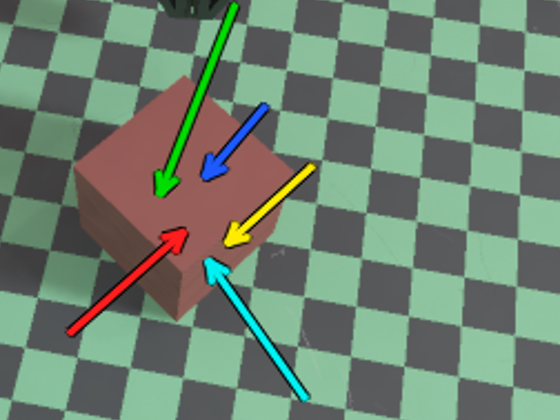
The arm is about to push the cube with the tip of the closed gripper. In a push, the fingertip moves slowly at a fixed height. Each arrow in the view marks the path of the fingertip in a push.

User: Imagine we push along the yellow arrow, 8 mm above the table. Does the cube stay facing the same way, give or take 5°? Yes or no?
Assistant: No
